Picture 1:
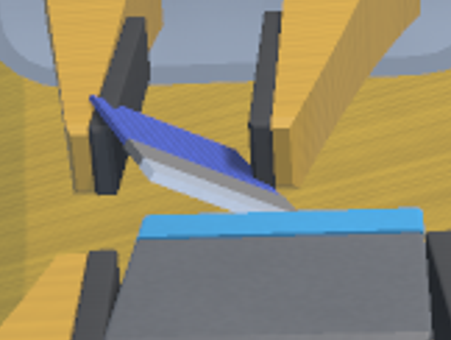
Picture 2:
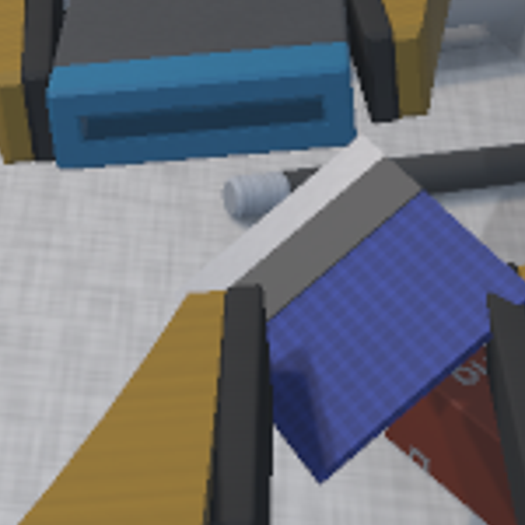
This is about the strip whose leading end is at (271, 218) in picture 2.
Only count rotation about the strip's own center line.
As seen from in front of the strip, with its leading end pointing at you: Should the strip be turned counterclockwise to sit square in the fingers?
Yes
